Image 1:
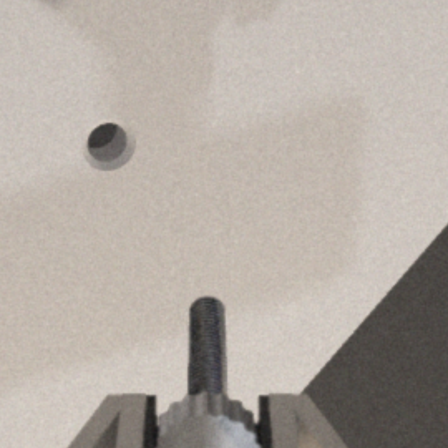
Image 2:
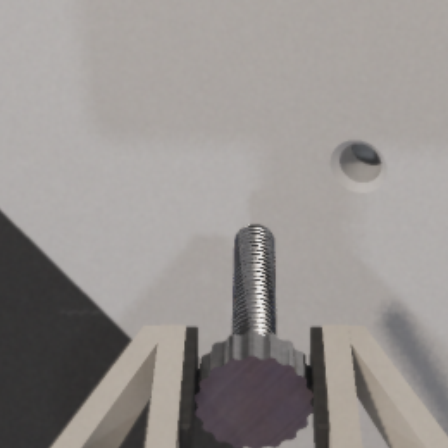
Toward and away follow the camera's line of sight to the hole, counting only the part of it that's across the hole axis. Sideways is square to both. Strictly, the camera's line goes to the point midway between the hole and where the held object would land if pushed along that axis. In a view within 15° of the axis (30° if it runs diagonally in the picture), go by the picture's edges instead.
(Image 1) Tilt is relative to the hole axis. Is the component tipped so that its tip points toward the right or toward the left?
Its tip points toward the right.
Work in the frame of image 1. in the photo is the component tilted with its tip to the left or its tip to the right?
right
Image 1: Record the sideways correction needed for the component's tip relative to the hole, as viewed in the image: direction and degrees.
Left, 20°
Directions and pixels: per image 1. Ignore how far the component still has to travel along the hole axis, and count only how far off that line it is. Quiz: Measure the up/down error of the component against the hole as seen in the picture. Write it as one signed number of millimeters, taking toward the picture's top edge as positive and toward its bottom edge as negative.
-8.9 mm
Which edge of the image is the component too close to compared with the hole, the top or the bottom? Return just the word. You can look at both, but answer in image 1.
bottom
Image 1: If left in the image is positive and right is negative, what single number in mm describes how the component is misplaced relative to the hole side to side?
-2.2 mm
